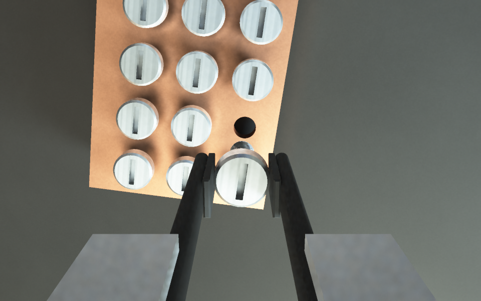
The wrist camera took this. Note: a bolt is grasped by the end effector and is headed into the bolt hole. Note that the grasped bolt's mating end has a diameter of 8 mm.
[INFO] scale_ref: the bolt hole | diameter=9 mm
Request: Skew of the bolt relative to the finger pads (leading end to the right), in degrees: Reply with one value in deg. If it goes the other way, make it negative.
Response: 0

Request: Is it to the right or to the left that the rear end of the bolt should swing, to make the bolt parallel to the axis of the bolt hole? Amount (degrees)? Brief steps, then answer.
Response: Leading end at (241, 152)
20 mm back along its center line: (241, 172)
If it were straight, that would be at (241, 172)
The difference has a component of 0.1 px to the left
At about 3.57 px/mm, that's 0.1 / 3.57 = 0.0 mm
Its rear end leans asin(0.0 / 20) = 0° that way
Answer: 0 degrees

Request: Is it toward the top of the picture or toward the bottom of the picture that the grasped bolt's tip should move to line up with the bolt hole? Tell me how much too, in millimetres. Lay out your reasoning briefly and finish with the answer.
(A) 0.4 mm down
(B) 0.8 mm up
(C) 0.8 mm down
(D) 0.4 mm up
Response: Leading end at (241, 152), bolt hole at (244, 127)
Gap along the axis ≈ 36.6 mm
Pushed straight in, it lands at (241, 125)
Its miss has a component of 1.9 px toward the top of the picture
Scale that way ≈ 2.42 px/mm
Offset = 1.9 / 2.42 = 0.8 mm
Answer: C

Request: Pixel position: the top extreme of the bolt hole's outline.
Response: (244, 116)

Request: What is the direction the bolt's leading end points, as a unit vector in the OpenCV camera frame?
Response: [0.00, -0.29, 0.96]

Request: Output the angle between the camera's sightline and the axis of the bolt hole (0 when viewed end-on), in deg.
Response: 14

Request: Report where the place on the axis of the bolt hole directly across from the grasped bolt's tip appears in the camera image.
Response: (245, 154)
